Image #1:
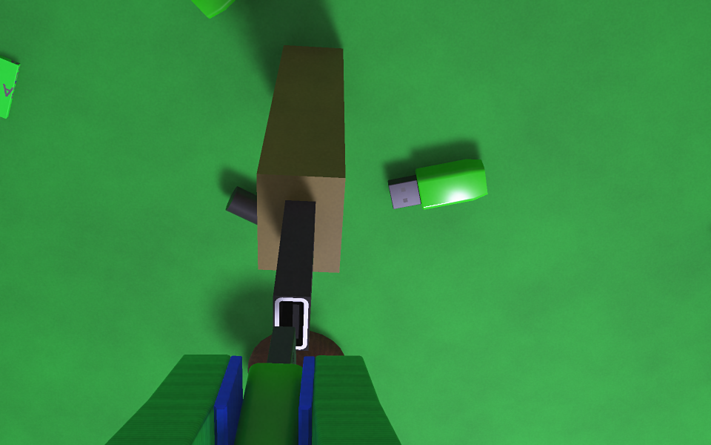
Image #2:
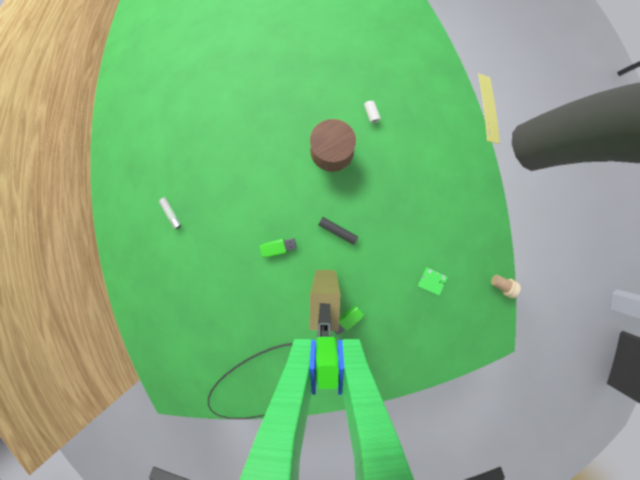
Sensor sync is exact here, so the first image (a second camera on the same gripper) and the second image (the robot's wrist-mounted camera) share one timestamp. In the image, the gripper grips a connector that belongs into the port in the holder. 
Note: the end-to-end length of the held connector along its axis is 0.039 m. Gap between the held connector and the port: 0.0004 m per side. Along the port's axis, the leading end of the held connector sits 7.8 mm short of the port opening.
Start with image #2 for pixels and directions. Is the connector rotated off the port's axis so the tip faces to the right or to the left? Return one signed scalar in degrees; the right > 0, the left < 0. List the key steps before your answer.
Tip at (325, 339)
30 mm back along its center line: (327, 366)
If it were straight, that would be at (324, 366)
The difference has a component of 2.4 px to the right
At about 2.12 px/mm, that's 2.4 / 2.12 = 1.1 mm
Its rear end leans asin(1.1 / 30) = 2° that way, so its tip points to the left
Final answer: -2
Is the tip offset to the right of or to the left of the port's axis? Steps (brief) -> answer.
Tip at (325, 339), port at (324, 333)
Gap along the axis ≈ 7.8 mm
Pushed straight in, it lands at (325, 334)
Its miss has a component of 1.3 px to the right
Scale that way ≈ 1.64 px/mm
Offset = 1.3 / 1.64 = 0.8 mm
Final answer: Right
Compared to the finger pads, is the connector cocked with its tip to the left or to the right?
Left
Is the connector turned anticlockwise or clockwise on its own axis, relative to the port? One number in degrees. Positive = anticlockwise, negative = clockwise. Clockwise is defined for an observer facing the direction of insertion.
2
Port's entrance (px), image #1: (291, 324)
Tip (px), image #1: (285, 348)
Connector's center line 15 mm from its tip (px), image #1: (276, 403)
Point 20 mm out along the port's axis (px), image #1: (285, 394)
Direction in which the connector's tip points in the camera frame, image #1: [0.02, -0.54, 0.84]
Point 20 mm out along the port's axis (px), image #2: (323, 348)
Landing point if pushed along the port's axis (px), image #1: (287, 322)
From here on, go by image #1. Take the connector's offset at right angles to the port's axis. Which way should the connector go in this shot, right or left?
It should go right.
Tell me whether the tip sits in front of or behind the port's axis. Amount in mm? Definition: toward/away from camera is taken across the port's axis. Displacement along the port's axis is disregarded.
0.3 mm in front
